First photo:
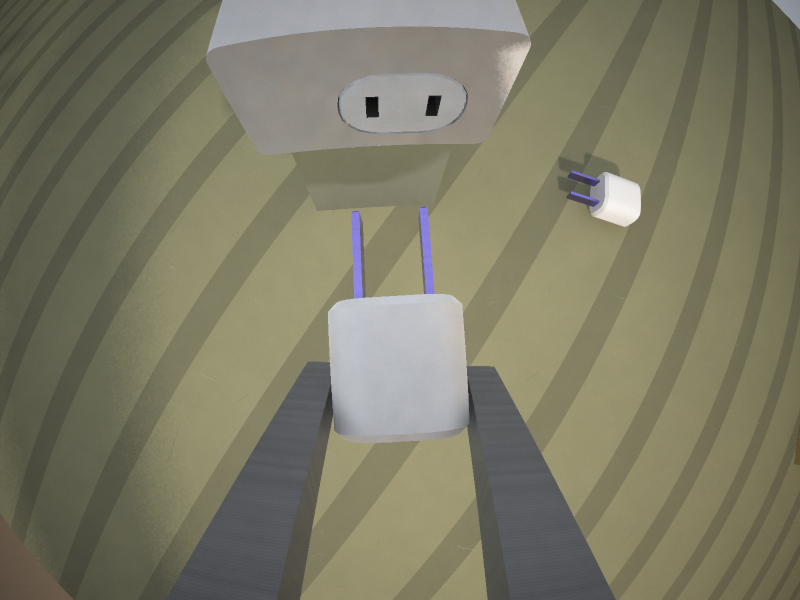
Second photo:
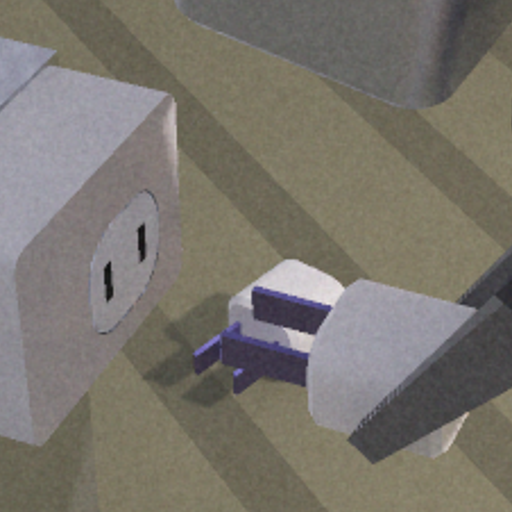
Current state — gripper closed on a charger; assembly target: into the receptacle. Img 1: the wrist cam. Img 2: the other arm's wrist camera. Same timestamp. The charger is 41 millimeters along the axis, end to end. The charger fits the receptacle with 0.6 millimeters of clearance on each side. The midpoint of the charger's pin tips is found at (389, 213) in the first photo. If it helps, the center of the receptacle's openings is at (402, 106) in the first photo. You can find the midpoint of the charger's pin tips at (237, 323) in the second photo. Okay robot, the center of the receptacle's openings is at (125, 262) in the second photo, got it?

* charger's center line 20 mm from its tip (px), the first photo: (395, 316)
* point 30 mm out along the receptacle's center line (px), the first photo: (414, 241)
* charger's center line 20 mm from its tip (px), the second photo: (345, 353)
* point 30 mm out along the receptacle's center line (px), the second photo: (284, 304)
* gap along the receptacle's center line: 23 mm
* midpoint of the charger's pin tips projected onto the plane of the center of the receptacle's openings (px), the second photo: (116, 291)
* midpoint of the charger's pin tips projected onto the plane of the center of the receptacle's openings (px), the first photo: (383, 116)

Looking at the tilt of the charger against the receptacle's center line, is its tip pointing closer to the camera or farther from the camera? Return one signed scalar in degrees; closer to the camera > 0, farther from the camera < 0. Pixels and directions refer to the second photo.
0

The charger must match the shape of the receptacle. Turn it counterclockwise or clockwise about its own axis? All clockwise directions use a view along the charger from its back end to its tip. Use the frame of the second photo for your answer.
clockwise

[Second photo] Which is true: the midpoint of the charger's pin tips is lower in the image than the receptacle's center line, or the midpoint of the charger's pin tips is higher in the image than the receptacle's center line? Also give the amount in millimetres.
5 mm lower

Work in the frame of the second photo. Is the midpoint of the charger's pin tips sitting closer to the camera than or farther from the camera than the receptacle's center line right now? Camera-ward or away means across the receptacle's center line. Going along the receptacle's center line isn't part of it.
closer

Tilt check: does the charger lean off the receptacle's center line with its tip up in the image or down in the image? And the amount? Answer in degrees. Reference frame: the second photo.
0°
